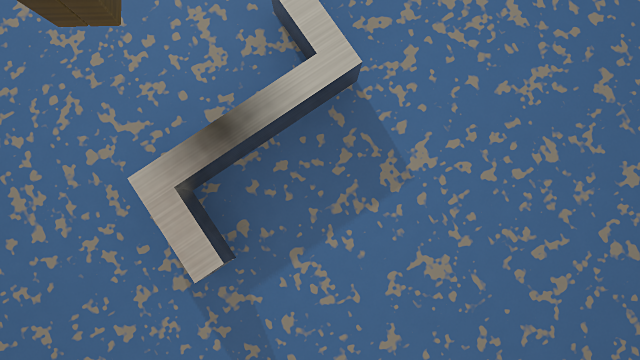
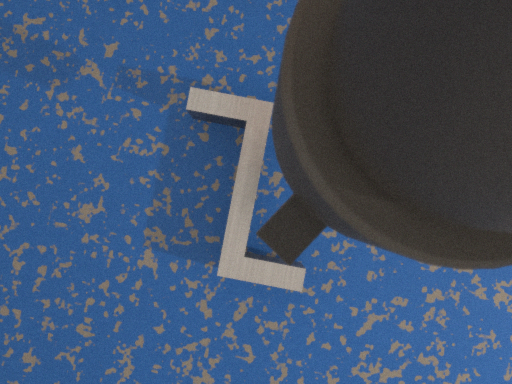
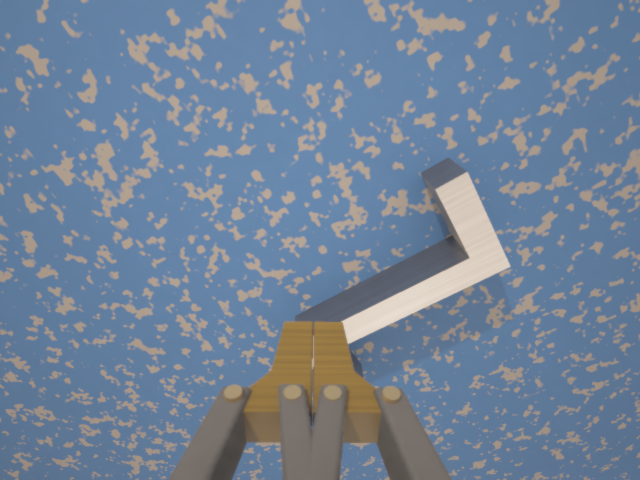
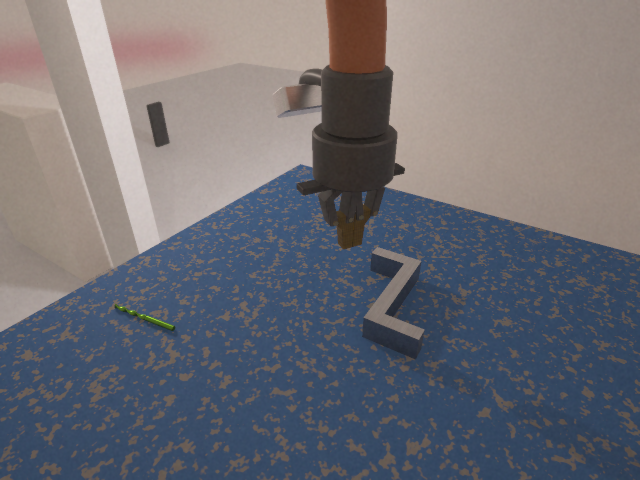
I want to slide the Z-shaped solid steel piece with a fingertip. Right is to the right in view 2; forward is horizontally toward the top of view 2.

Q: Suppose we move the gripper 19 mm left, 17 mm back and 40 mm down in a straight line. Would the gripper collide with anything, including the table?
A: No.
